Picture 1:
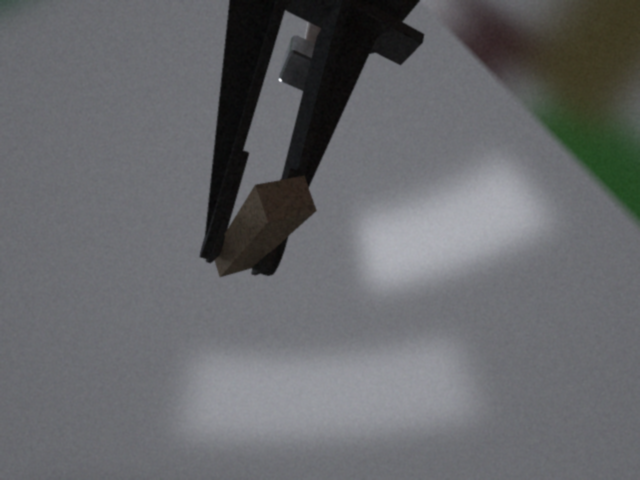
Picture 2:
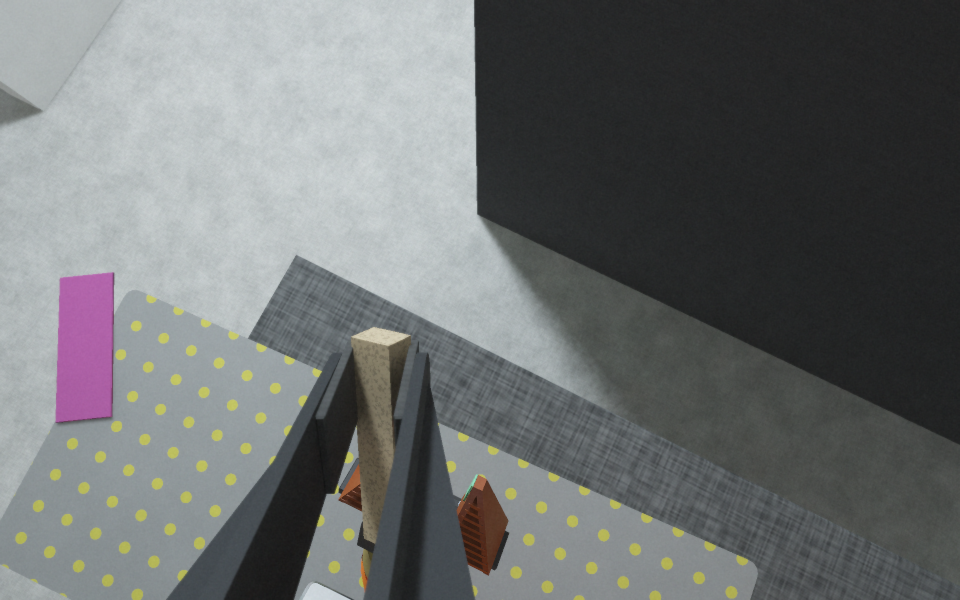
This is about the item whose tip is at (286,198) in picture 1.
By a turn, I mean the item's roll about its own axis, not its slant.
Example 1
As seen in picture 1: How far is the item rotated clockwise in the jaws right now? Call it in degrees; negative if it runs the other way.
-31
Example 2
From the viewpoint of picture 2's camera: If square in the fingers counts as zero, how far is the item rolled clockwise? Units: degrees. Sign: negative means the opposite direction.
31
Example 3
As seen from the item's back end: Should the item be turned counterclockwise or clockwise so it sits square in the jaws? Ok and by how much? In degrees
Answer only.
counterclockwise, 31°
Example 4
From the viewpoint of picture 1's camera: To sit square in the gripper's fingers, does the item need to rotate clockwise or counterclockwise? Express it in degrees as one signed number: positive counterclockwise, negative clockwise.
-31
